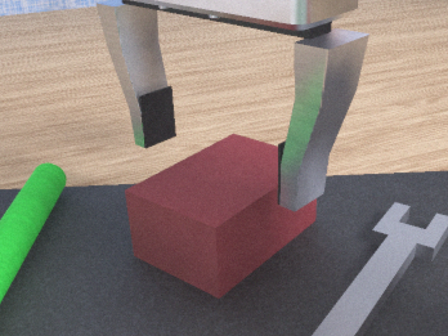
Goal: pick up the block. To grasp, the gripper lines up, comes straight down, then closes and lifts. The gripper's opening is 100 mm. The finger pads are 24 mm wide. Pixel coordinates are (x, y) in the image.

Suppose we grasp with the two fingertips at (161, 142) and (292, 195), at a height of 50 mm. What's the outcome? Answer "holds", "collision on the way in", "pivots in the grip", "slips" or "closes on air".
closes on air
